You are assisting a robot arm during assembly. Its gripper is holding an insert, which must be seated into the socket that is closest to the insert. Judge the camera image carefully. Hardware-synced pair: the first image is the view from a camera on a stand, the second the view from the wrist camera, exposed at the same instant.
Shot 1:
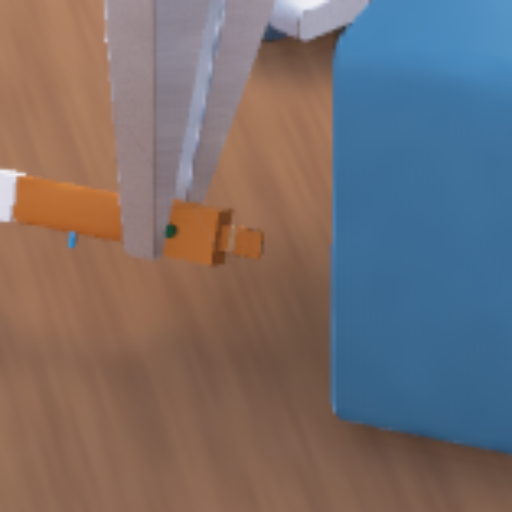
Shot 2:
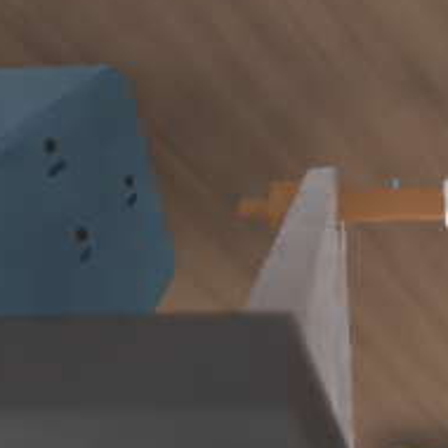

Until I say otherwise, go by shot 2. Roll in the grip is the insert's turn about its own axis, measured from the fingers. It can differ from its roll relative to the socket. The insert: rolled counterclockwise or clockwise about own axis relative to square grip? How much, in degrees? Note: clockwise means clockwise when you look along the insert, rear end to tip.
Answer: Can't tell exactly from this view: probably between 18 degrees clockwise and 29 degrees counterclockwise. I'd look again from closer, or from another side.
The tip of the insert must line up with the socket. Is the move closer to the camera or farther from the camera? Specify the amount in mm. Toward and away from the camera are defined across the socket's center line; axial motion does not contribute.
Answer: 0.0 mm
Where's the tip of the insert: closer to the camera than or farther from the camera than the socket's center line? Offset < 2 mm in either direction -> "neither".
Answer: neither
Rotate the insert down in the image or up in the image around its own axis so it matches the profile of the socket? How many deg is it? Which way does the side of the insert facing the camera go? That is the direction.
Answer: Unclear from this view: probably between 49 degrees up and 2 degrees up. I'd look again from closer, or from another side.
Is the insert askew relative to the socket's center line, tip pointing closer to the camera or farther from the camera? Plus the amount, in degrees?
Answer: 0 degrees
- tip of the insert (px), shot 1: (262, 245)
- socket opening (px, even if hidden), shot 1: (387, 283)
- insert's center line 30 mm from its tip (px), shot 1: (56, 205)
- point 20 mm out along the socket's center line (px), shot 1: (248, 256)
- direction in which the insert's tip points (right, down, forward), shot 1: [0.96, 0.19, -0.21]
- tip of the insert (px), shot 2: (240, 208)
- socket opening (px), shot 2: (133, 199)
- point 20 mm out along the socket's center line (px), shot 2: (246, 196)
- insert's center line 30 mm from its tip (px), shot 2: (412, 204)
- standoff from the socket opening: 18.8 mm
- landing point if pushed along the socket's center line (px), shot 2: (133, 211)
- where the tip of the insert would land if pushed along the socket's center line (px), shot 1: (392, 271)
